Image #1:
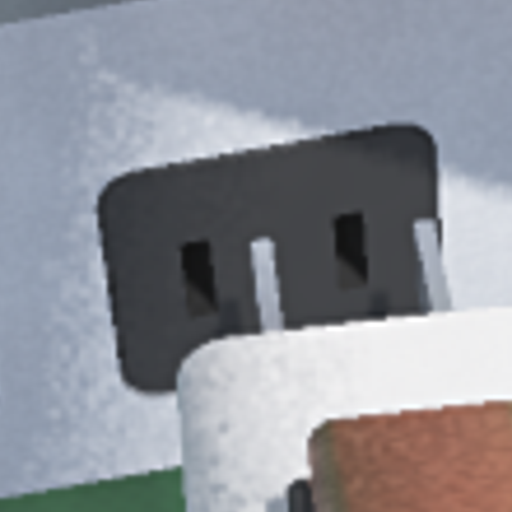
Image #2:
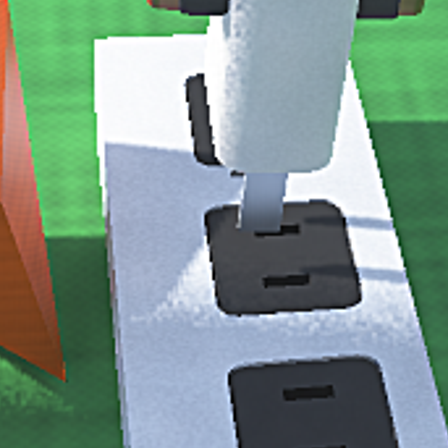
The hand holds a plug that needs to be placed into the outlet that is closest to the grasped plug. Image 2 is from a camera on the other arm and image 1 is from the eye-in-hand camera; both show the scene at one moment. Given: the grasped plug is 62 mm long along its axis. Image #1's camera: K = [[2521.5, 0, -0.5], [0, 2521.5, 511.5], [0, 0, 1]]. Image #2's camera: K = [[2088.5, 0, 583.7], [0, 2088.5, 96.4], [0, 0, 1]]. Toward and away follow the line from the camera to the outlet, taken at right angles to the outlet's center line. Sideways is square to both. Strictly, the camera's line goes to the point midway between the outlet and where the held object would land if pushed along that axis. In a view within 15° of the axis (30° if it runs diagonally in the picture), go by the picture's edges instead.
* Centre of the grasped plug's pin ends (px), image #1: (343, 260)
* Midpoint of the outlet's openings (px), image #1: (274, 265)
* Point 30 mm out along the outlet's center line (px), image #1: (351, 477)
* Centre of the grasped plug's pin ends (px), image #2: (253, 202)
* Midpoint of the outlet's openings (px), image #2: (282, 255)
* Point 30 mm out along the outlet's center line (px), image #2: (286, 97)
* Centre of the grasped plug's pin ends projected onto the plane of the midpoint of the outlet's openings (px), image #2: (253, 239)
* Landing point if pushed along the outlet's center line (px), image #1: (325, 213)
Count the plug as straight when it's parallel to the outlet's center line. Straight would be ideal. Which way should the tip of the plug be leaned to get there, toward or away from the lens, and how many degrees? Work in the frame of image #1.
Away from the lens, 3°
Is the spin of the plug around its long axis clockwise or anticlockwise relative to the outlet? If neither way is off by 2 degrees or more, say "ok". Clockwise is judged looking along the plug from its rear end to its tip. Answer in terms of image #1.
ok
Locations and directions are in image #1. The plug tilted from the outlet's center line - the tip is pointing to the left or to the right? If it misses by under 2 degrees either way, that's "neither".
Right
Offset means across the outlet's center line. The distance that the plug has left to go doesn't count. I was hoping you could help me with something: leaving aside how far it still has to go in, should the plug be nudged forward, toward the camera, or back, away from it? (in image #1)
back
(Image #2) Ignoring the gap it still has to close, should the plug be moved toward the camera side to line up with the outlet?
Yes
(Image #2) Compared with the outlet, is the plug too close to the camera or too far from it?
Too far
